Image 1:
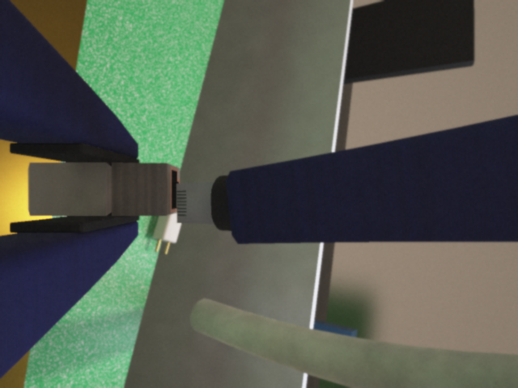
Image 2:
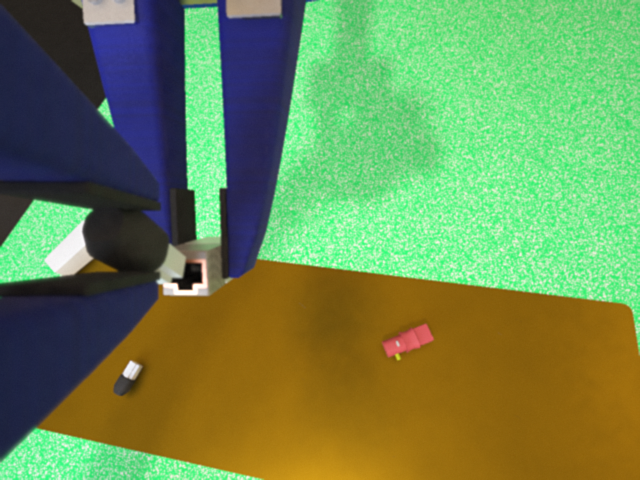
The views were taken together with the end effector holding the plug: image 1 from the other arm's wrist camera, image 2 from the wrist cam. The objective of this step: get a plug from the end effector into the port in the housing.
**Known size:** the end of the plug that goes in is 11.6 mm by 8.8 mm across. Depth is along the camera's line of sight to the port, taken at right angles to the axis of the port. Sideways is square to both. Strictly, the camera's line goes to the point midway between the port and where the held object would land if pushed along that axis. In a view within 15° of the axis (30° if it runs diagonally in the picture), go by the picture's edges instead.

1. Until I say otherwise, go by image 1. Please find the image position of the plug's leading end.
(183, 203)
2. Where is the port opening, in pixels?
(174, 189)
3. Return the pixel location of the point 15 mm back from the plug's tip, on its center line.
(224, 202)
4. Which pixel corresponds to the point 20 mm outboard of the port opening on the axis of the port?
(237, 189)
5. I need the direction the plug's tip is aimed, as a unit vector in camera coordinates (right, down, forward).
[-0.89, 0.02, 0.46]
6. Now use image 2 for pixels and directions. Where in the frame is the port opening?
(184, 273)
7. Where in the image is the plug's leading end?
(166, 267)
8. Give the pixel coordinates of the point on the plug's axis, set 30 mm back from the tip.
(110, 228)
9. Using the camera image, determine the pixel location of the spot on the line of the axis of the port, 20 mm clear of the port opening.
(151, 289)
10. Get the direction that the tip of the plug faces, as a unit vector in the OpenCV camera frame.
[0.06, 0.37, 0.93]
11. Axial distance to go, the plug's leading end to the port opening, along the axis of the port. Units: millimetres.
4 mm
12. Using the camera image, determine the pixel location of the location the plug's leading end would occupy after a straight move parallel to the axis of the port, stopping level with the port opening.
(171, 265)
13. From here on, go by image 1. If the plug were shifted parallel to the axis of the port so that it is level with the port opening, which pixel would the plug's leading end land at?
(171, 203)
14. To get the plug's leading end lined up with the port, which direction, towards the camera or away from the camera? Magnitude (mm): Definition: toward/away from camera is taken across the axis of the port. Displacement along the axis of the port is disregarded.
away, 3 mm
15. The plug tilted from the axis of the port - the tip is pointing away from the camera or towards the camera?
away
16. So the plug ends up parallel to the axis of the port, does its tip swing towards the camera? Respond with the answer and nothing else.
yes
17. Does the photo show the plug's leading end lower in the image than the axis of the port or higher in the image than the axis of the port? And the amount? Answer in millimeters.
lower, 4 mm
